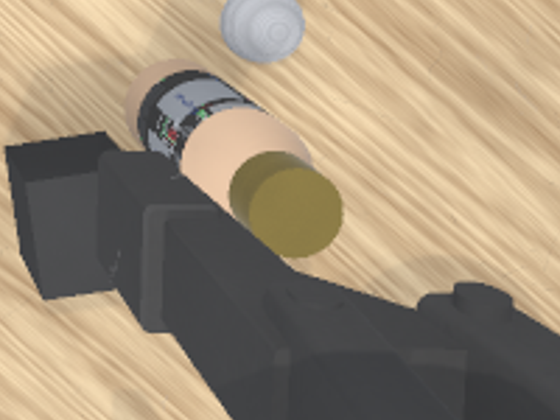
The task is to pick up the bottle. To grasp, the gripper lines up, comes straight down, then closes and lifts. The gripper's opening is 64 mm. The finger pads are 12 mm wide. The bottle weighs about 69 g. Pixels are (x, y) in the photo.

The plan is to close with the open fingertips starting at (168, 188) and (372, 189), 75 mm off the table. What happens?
It's held firmly, and lifts cleanly.
